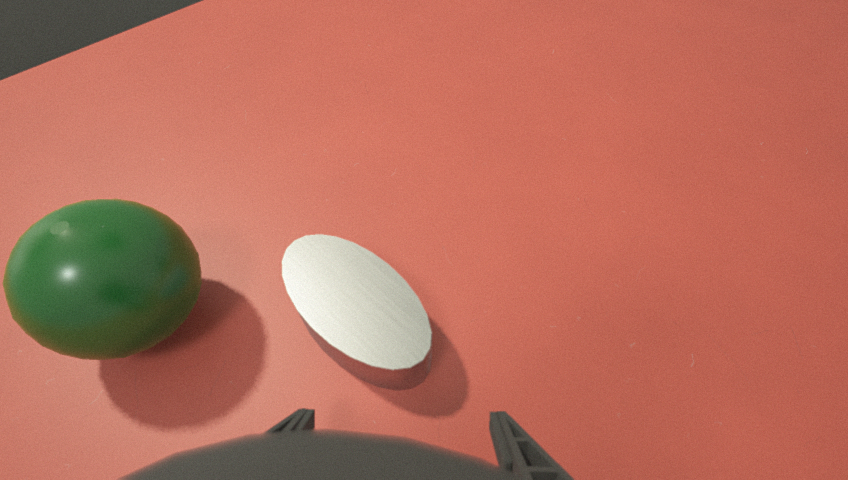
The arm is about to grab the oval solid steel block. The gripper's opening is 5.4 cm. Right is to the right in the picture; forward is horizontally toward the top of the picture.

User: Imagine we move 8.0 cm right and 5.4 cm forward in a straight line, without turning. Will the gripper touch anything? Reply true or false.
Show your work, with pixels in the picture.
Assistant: Path of the gripper's tip: (401, 419) to (614, 271)
Height above the table: 1.7 cm to 1.7 cm
After 2.4 cm, a finger hits the oval solid steel block at (379, 368).
Answer: true
